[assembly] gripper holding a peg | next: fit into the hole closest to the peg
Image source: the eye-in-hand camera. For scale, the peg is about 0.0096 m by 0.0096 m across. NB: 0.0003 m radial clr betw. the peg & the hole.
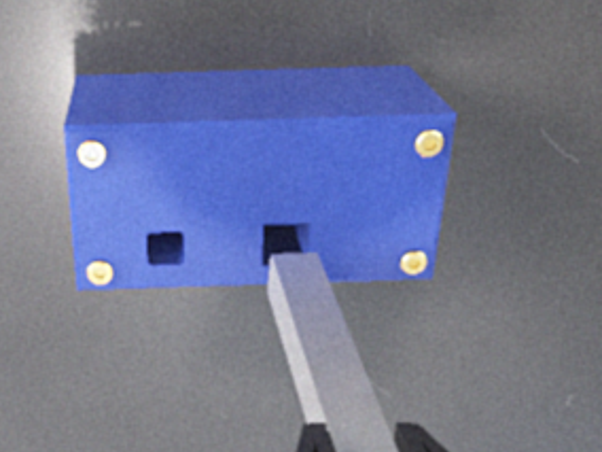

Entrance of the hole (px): (285, 244)
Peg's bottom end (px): (292, 272)
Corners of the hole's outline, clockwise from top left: (262, 224), (310, 222), (307, 264), (261, 266)
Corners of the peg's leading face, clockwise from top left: (271, 254), (317, 252), (312, 289), (267, 291)
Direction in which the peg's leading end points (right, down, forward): [-0.09, -0.58, 0.81]
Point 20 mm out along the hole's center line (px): (300, 291)
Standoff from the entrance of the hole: 9.2 mm
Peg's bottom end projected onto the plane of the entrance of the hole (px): (285, 252)

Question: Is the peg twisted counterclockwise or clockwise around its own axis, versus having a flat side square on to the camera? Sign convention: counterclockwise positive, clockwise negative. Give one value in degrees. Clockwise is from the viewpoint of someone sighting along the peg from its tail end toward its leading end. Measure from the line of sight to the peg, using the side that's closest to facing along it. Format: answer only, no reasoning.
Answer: -21

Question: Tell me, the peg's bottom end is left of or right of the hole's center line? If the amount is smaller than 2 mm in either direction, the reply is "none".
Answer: none

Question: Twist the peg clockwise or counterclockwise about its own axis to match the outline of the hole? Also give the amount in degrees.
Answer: Counterclockwise, 1 degree

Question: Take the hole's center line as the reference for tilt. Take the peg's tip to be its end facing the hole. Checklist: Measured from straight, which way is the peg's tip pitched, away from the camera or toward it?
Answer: The tip is pitched 8° toward the camera.

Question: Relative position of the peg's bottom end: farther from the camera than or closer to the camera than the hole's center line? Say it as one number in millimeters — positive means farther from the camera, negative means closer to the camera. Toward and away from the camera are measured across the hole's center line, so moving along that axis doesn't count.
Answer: 1.7
